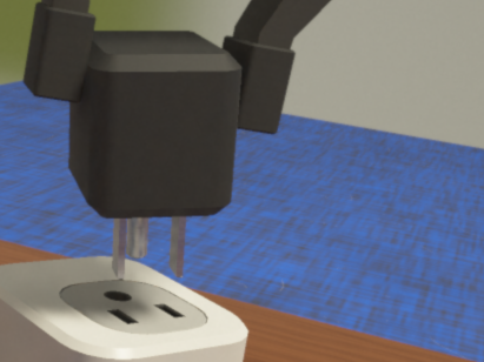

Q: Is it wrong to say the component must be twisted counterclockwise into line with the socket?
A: No
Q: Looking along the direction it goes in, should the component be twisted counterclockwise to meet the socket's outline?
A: Yes.
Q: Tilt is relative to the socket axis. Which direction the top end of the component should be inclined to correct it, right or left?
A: It should be inclined to the right.
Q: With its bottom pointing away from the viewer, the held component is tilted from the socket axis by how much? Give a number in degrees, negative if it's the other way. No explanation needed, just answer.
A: +4
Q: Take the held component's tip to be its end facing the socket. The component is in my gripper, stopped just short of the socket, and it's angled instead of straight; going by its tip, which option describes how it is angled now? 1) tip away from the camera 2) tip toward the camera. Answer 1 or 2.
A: 1
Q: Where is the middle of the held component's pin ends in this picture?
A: [141, 265]
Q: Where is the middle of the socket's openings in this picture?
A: [132, 305]
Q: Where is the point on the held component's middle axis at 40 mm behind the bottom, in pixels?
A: [150, 85]
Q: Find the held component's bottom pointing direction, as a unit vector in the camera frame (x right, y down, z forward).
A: [-0.02, 0.94, 0.34]
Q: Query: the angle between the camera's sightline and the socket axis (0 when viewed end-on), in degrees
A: 70°
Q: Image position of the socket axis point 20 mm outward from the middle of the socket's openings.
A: [145, 219]
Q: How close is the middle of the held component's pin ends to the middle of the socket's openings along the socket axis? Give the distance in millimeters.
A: 9.5 mm
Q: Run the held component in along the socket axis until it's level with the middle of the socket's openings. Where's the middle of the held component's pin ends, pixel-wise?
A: [136, 305]
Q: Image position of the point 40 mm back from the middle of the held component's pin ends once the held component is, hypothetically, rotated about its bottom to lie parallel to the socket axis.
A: [167, 84]
